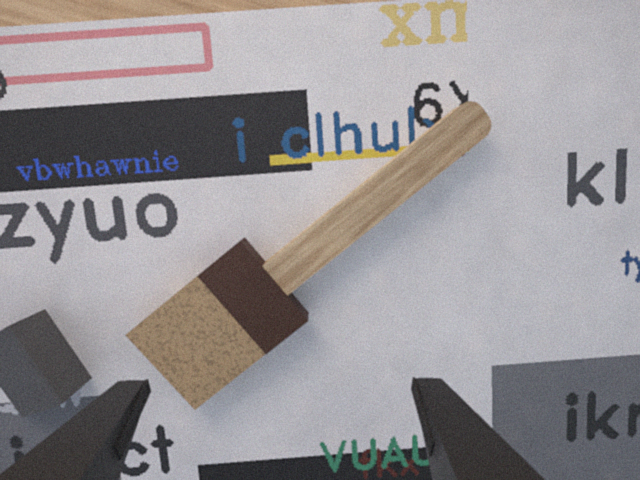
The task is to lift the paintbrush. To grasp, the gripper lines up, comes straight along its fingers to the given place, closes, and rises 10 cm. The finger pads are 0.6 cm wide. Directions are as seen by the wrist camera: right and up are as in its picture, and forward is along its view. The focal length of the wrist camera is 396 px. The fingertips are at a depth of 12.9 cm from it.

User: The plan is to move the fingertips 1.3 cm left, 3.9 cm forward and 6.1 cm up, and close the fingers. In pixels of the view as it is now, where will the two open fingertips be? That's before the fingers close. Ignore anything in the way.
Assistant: (159, 207) and (359, 207)

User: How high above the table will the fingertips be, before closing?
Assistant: 2.3 cm

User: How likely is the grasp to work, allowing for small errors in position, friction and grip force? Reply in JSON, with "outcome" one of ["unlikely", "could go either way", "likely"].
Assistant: {"outcome": "unlikely"}

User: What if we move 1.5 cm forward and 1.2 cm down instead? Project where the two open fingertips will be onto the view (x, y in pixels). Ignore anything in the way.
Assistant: (167, 403) and (402, 401)

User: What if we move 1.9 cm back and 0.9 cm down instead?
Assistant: (120, 441) and (427, 437)

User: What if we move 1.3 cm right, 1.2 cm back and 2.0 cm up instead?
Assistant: (178, 331) and (465, 329)

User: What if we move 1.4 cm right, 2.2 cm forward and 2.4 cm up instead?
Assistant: (212, 300) and (436, 299)

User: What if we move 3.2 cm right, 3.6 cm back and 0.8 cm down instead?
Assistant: (221, 476) and (580, 472)

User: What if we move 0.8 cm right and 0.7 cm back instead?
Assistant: (168, 392) and (443, 390)

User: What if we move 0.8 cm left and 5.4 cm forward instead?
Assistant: (182, 342) and (367, 340)
